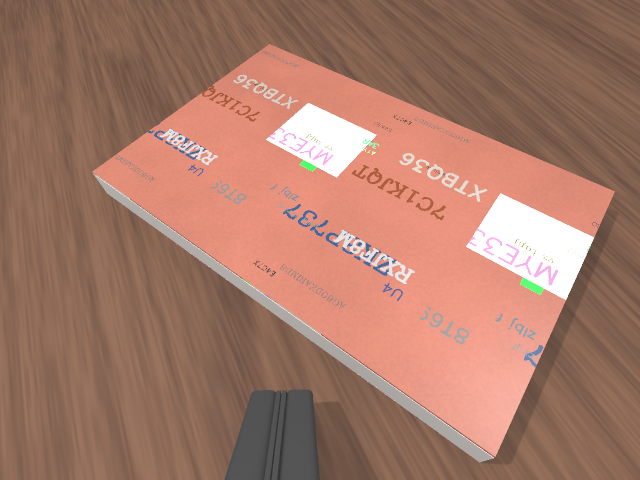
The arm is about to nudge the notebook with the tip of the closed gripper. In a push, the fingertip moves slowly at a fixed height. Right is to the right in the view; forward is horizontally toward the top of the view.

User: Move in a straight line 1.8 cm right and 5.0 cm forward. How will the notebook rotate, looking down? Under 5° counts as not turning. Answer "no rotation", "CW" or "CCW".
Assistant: CCW

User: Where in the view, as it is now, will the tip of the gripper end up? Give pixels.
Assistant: (352, 228)

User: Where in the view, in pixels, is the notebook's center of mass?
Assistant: (343, 193)

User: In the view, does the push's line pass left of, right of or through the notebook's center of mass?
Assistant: Right of it
